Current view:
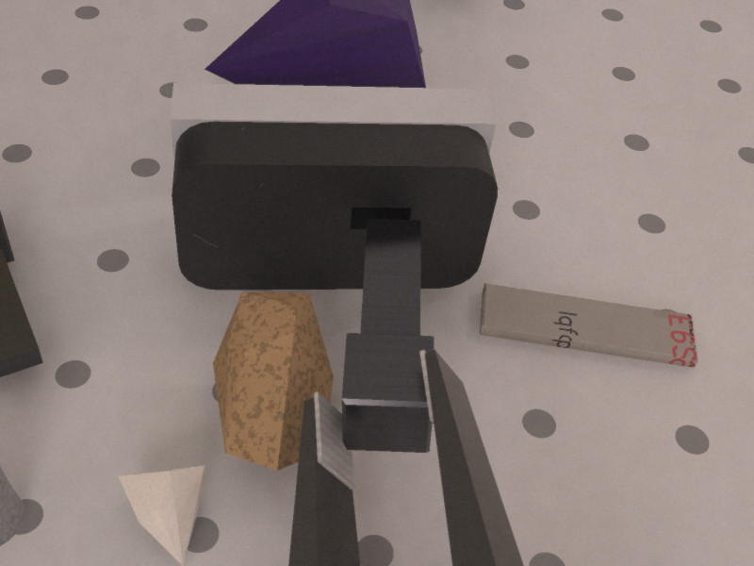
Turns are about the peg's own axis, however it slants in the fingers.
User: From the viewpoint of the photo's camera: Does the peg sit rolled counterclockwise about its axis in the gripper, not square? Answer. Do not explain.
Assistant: No
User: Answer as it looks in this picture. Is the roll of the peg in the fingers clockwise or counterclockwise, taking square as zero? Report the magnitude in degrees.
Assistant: Clockwise, 29 deg
